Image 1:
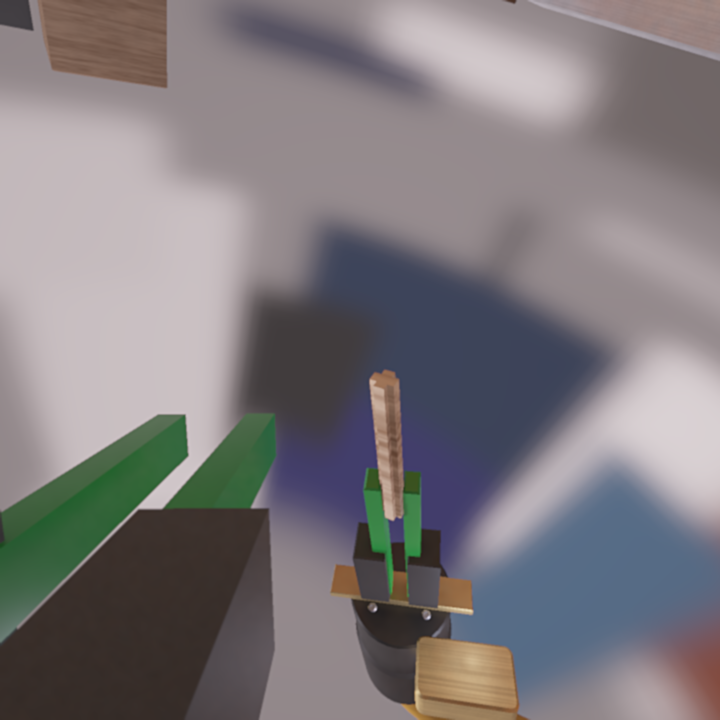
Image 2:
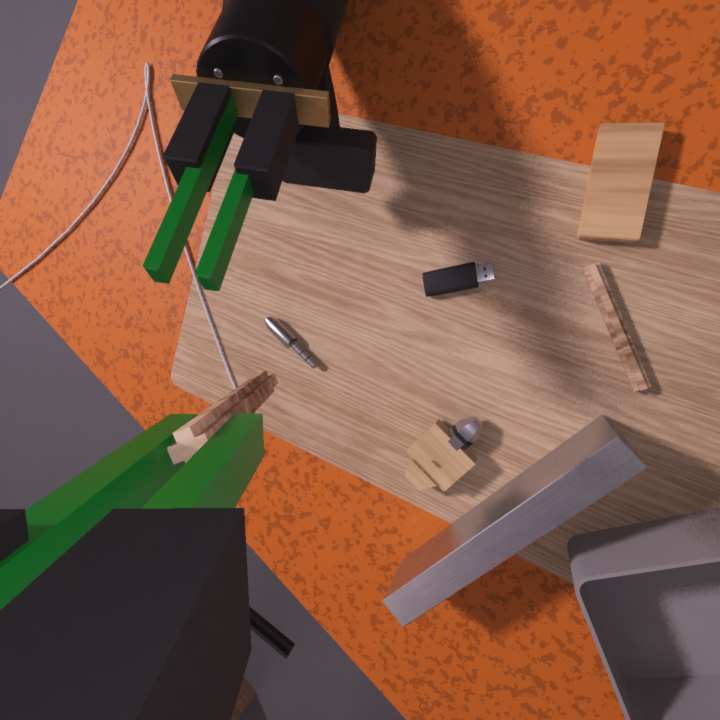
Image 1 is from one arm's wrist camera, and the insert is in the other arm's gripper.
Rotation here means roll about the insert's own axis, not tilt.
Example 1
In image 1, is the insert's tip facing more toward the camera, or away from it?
toward
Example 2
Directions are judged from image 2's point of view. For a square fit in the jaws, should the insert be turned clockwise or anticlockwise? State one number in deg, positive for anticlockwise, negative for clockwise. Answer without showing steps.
-20
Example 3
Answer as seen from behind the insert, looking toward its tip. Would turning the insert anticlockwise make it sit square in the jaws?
no
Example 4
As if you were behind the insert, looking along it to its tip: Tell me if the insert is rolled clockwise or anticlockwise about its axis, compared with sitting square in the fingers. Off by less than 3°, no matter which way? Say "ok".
anticlockwise
